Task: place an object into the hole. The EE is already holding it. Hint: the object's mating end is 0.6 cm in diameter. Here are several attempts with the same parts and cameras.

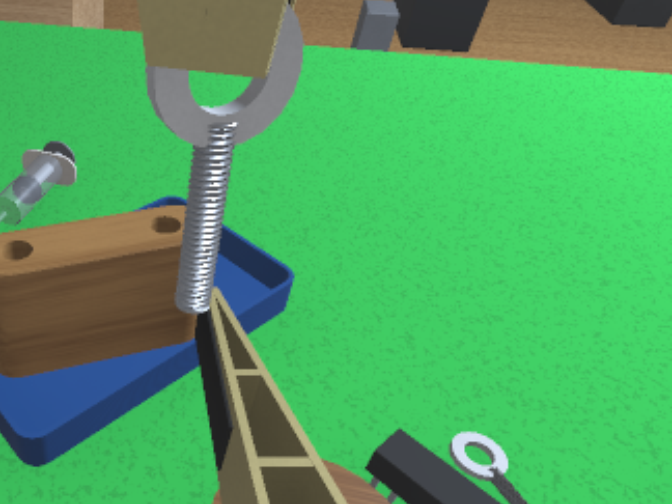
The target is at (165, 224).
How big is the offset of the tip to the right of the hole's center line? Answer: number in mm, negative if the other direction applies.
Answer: 6.1
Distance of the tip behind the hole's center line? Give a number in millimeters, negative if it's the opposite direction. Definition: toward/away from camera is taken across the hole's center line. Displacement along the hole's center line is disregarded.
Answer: -26.7
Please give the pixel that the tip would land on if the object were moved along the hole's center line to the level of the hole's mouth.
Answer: (191, 314)

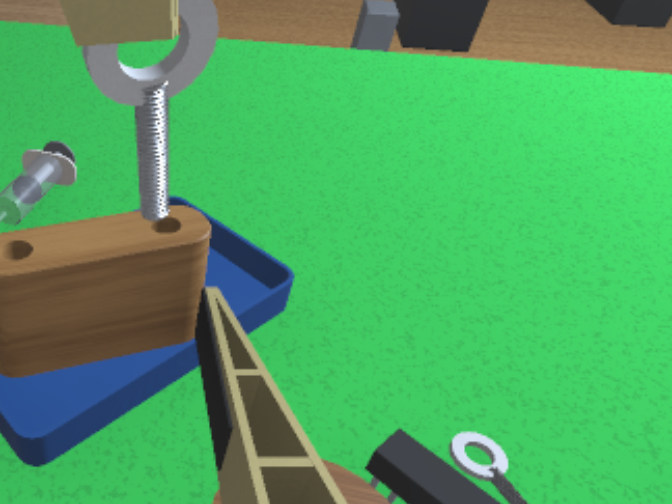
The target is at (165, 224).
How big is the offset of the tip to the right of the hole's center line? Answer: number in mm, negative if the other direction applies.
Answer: -2.3
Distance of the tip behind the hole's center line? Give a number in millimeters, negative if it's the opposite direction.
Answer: 1.4
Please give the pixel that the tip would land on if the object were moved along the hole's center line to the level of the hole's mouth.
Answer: (154, 220)

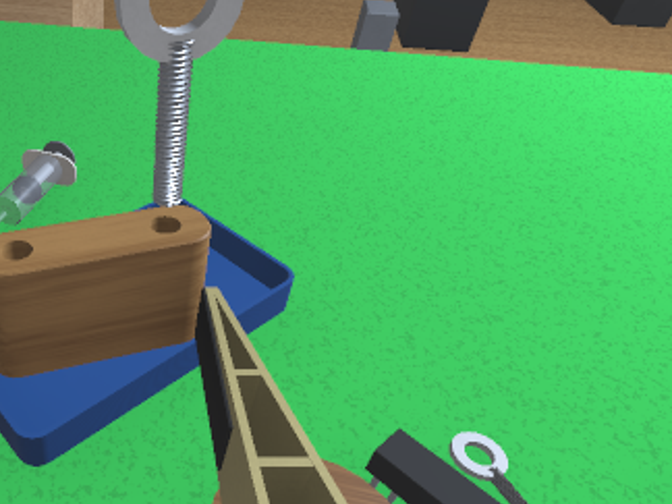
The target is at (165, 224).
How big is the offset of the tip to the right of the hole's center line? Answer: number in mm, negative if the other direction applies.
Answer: 0.0
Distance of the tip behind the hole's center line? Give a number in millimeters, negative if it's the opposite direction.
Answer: 0.0
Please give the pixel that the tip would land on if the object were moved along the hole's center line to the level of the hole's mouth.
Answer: (165, 224)

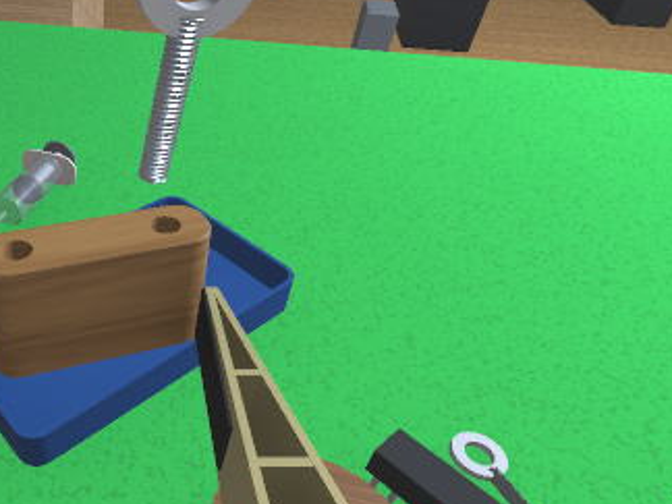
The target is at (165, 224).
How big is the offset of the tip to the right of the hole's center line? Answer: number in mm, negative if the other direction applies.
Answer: -3.1
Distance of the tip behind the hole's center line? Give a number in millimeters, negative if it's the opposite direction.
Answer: 2.2
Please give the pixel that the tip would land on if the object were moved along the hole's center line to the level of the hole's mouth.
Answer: (150, 218)

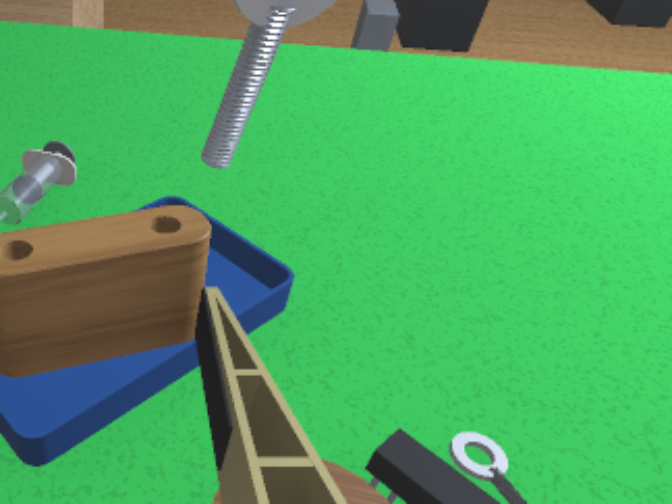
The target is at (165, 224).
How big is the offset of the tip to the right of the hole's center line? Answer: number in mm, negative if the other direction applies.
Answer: 8.7
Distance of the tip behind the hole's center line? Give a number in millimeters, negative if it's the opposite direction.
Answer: 4.3
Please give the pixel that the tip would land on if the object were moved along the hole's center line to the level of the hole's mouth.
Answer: (208, 216)

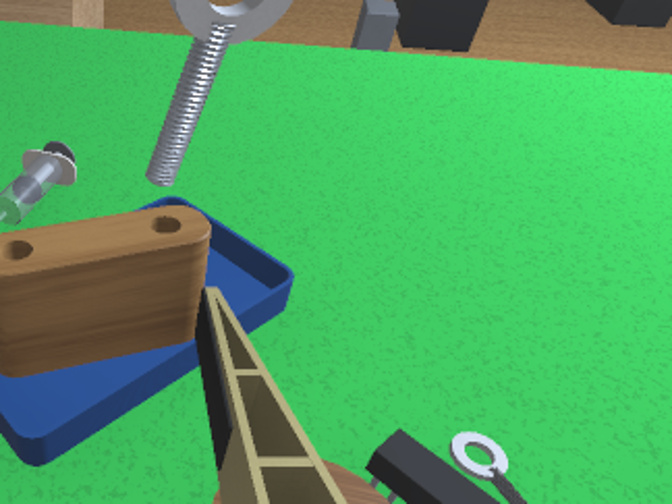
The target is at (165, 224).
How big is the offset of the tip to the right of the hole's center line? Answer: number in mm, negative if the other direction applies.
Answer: -1.8
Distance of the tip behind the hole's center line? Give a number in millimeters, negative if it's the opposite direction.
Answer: -0.4
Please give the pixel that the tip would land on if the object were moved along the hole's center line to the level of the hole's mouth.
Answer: (156, 225)

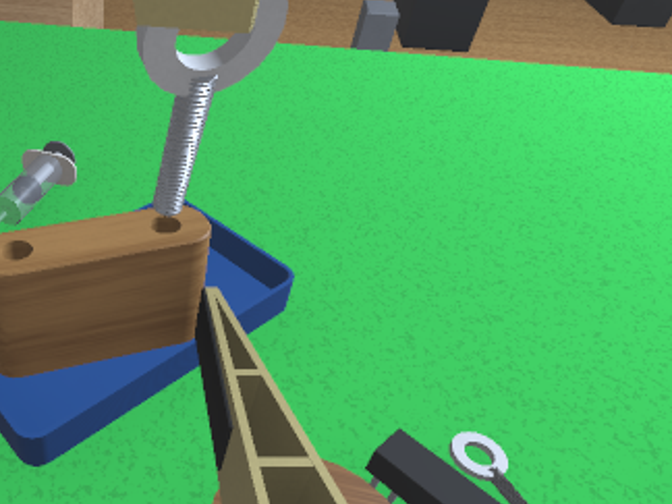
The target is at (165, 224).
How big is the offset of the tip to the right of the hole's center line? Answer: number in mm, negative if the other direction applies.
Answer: 0.1
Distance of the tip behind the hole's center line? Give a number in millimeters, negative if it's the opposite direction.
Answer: -3.2
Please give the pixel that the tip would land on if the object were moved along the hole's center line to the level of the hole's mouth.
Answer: (165, 233)

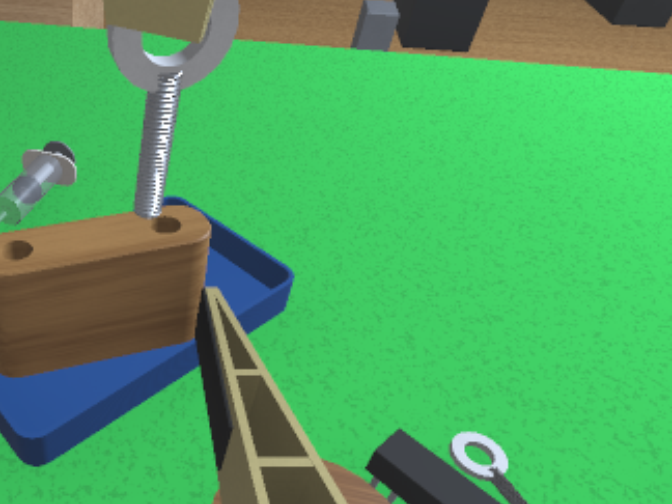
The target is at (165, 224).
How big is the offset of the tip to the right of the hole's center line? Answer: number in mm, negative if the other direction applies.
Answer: -3.9
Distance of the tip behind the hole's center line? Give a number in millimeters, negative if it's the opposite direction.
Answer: 2.0
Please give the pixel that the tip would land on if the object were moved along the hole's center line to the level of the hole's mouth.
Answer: (146, 218)
